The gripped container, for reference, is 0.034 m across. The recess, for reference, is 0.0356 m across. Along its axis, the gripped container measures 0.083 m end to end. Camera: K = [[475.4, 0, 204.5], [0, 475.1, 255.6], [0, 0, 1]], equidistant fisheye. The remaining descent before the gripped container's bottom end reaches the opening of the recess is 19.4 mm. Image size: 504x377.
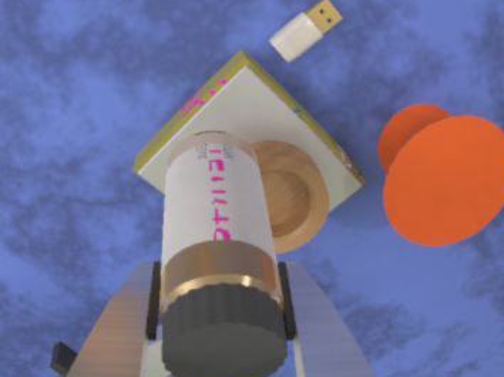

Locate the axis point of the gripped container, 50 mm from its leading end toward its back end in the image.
[219, 265]
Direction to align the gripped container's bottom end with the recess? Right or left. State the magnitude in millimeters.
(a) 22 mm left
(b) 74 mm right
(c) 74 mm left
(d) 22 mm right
d
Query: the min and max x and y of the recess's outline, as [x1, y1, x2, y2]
[233, 174, 311, 240]
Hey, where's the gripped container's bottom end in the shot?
[212, 166]
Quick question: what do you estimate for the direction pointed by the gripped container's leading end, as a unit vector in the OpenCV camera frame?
[-0.03, -0.73, 0.69]
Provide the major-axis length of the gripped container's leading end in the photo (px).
80 px
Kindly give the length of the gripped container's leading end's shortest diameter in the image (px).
64 px
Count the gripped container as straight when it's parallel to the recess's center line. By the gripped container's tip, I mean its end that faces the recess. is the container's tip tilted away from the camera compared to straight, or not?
no
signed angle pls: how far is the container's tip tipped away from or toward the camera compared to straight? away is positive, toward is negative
-8°
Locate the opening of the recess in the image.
[272, 208]
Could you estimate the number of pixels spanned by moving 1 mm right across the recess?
2.2
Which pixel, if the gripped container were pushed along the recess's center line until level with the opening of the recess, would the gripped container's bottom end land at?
[211, 144]
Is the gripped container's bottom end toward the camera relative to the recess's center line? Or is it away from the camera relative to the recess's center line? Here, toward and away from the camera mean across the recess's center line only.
Toward
